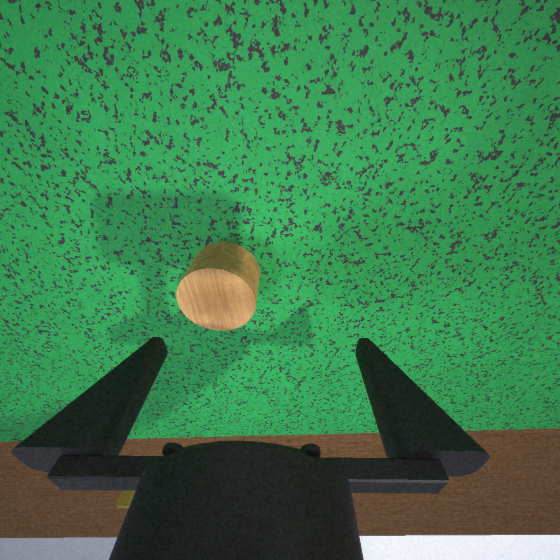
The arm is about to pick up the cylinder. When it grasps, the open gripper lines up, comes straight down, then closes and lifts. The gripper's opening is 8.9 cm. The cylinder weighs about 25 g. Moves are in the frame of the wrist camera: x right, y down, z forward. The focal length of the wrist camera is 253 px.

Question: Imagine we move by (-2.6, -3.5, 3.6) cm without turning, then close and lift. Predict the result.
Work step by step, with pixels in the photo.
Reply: Open fingertips: (149, 273) and (295, 273)
Their height above the table: 0.6 cm
Way in: clear.
The fingers overlap it by 2.4 cm from their tips.
Width at the pads: 4.1 cm
Once gripped, the pads press on it head-on.
Weight: about 25 g
Center of mass: (222, 285), 0.3 cm horizontally from the middle of where it's gripped
The pads can hold that.
Answer: It's held firmly, and lifts cleanly.
